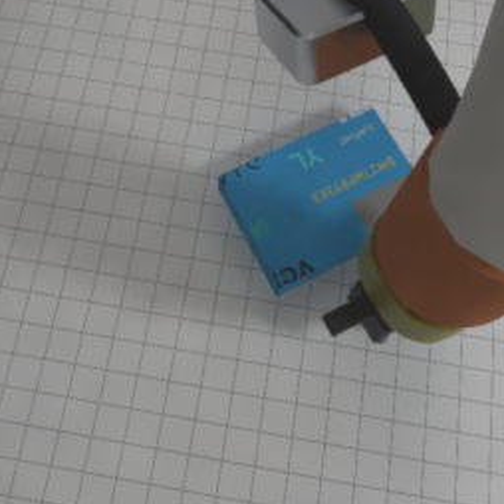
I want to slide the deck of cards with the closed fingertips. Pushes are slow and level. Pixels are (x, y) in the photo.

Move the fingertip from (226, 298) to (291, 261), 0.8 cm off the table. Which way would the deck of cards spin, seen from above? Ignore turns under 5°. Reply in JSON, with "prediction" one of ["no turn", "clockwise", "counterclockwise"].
{"prediction": "counterclockwise"}

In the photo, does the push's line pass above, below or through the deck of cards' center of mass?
Below it

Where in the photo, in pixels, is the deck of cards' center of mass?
(325, 197)

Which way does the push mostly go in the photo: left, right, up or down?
right
